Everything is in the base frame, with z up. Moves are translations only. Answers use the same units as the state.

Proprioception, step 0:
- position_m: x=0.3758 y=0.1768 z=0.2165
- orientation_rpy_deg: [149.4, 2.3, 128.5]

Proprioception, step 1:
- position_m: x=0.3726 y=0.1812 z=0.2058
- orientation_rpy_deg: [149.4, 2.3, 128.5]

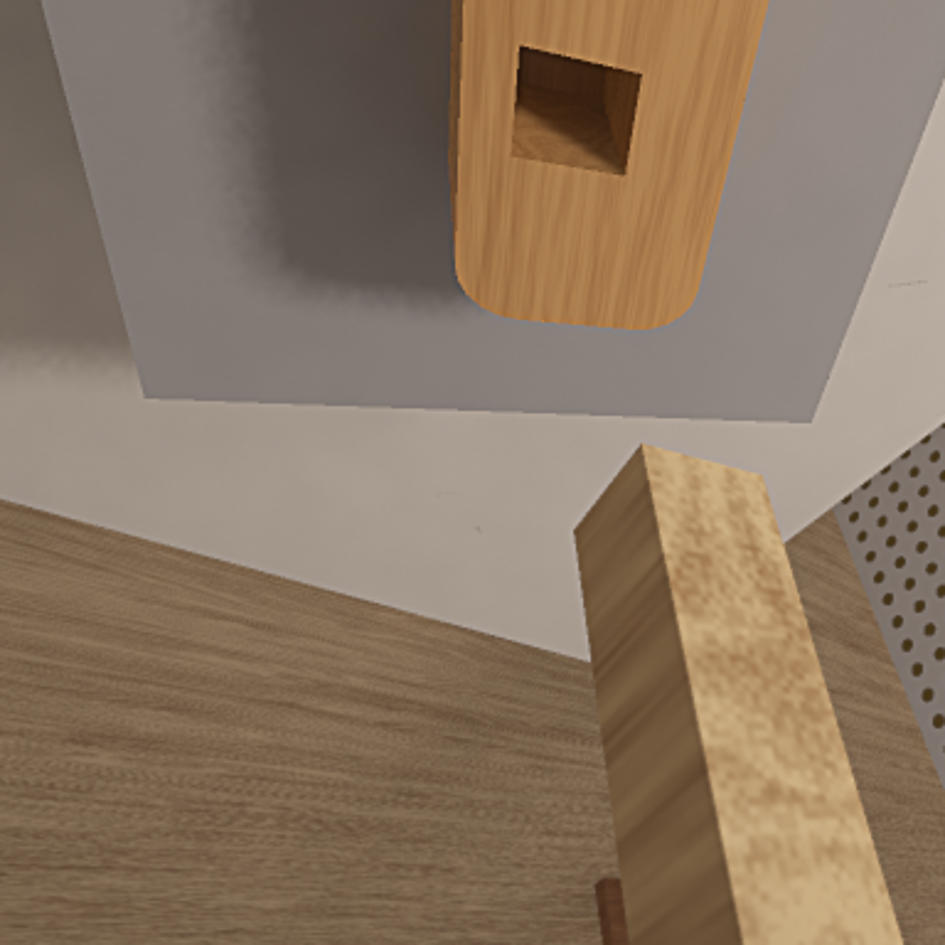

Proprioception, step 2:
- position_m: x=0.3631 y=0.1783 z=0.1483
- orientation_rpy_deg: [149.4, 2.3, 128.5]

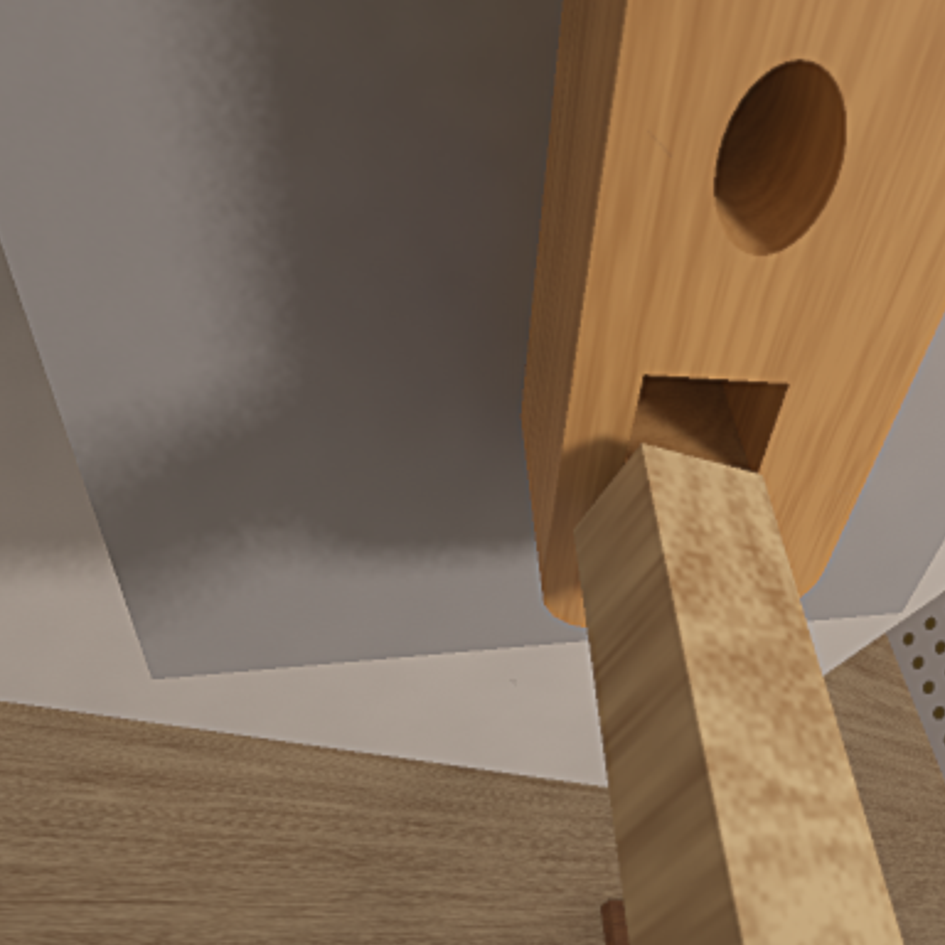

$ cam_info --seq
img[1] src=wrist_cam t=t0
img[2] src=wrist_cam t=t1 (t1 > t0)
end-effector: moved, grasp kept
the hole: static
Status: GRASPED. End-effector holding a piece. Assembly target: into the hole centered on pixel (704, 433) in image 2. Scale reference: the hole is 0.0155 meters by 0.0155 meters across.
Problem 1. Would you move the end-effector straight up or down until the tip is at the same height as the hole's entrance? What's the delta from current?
x=0.0000 y=0.0000 z=-0.0025
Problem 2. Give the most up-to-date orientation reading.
[149.4, 2.3, 128.5]
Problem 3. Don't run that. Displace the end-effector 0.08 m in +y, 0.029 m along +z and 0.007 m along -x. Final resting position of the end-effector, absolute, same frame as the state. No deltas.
x=0.3561 y=0.2583 z=0.1773
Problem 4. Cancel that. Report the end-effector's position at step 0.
x=0.3758 y=0.1768 z=0.2165
